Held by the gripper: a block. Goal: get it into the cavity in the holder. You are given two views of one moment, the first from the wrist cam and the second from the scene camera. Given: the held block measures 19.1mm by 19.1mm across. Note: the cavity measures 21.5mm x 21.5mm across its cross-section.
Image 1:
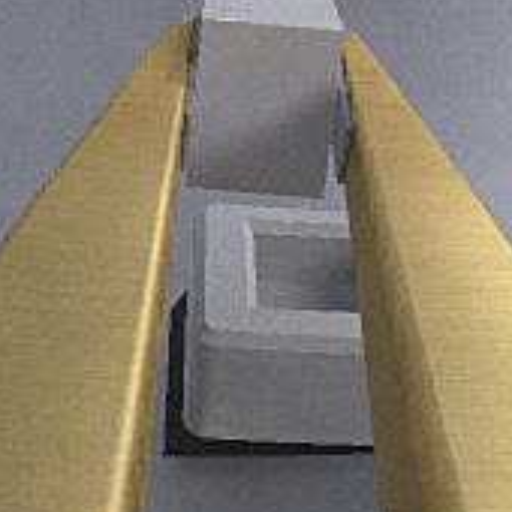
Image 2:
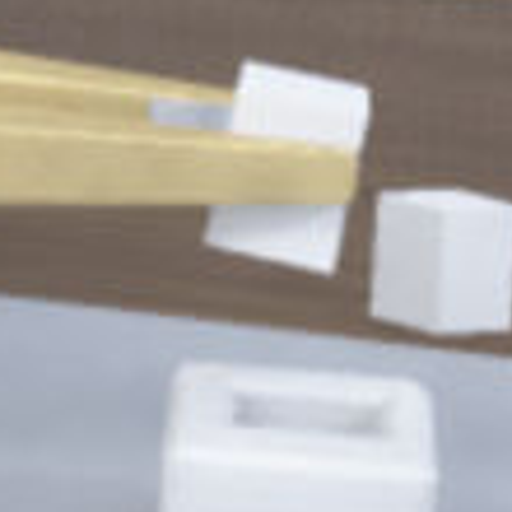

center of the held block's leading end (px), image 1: x=253, y=168
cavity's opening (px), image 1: x=322, y=264
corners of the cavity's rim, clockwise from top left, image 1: x=254, y=224, x=379, y=231, x=396, y=307, x=258, y=300
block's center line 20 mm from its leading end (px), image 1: x=268, y=37
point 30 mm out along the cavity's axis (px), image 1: x=348, y=100
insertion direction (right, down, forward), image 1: [-0.08, 0.92, 0.39]
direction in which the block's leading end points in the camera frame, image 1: [-0.09, 0.96, 0.25]
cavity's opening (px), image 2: x=308, y=407
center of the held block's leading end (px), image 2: x=270, y=242
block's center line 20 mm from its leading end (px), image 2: x=298, y=116
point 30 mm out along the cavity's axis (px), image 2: x=321, y=212
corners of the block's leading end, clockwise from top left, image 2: x=211, y=212, x=334, y=240, x=331, y=273, x=204, y=243
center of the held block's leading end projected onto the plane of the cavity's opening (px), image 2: x=261, y=377
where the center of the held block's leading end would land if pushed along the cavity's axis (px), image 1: x=239, y=285
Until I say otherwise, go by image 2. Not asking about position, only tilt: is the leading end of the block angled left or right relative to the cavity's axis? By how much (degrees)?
left, 8 degrees
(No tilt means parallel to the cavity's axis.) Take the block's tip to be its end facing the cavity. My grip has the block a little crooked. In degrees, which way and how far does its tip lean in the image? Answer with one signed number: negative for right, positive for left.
8°
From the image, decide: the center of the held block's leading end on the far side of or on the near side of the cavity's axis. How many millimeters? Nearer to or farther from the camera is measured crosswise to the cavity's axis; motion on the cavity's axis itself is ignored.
far side, 13.6 mm
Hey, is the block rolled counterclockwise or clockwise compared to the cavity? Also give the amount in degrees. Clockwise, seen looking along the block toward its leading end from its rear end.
clockwise, 2 degrees
